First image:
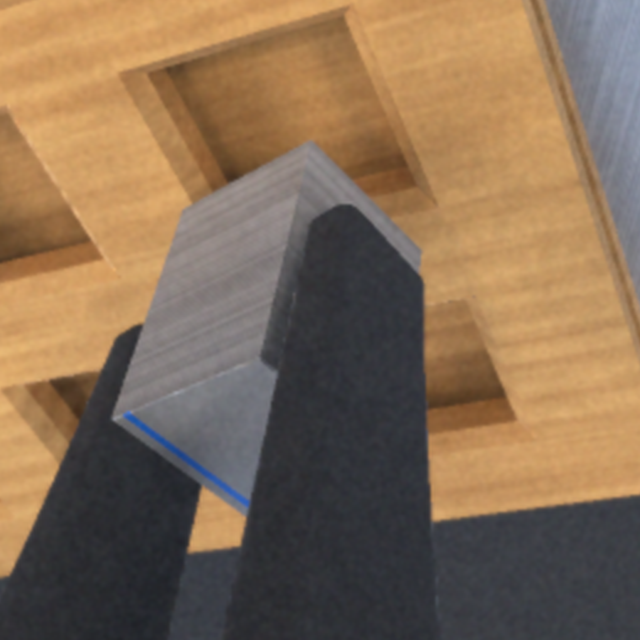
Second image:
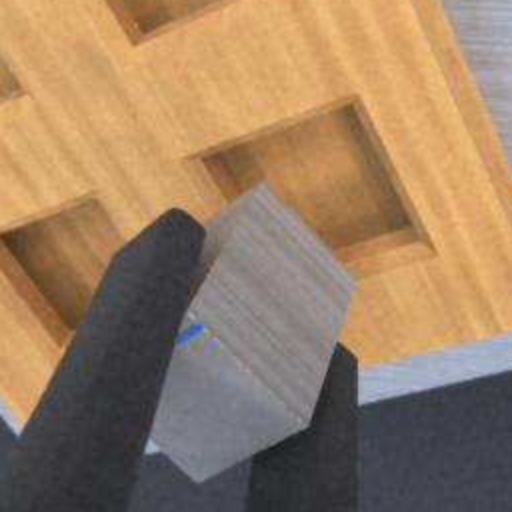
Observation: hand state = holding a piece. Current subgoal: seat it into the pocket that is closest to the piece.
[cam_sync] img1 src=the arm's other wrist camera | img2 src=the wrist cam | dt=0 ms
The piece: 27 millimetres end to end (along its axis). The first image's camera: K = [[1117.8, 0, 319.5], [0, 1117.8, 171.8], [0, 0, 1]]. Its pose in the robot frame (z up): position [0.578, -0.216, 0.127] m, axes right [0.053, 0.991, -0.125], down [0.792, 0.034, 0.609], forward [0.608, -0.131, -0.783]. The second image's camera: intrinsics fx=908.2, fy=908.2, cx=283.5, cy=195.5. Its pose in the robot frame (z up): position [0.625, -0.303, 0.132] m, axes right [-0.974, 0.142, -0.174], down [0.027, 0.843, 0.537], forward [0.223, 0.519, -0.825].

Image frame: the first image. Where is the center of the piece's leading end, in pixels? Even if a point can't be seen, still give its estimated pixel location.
x=302, y=228
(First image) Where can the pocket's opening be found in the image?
x=281, y=141
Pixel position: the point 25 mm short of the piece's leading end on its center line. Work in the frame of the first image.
x=257, y=425
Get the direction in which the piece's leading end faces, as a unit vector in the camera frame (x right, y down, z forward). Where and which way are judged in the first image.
[0.15, -0.68, 0.72]
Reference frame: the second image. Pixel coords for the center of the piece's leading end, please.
x=263, y=261
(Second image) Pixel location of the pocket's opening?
x=308, y=208
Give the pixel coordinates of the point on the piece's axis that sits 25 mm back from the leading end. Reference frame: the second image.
x=199, y=390
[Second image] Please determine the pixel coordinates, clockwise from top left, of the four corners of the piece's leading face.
x=172, y=245, x=262, y=178, x=358, y=277, x=263, y=335
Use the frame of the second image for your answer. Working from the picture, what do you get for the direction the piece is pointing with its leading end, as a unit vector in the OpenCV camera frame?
[0.26, -0.51, 0.82]
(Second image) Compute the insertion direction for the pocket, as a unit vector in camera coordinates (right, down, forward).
[0.17, -0.54, 0.83]
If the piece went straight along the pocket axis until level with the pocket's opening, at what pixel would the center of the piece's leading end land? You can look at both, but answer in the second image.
x=274, y=227
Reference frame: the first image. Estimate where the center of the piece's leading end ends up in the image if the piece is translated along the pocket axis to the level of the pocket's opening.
x=311, y=181
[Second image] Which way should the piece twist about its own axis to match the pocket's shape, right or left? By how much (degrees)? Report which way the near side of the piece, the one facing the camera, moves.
right, 17°
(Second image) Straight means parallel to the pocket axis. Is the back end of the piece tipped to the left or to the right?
left
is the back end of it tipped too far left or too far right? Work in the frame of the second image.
left
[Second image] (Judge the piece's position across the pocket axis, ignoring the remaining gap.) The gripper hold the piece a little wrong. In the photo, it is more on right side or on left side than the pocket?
Left side
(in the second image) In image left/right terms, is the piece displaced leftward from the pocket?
Yes
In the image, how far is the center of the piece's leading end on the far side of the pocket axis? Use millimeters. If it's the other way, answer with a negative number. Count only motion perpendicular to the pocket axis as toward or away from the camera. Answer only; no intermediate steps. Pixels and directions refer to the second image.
4.8
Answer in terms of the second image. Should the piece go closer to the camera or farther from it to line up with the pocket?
Closer
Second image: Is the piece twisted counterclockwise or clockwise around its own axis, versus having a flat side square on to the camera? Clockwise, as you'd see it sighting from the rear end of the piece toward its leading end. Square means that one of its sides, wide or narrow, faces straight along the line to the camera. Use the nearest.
clockwise
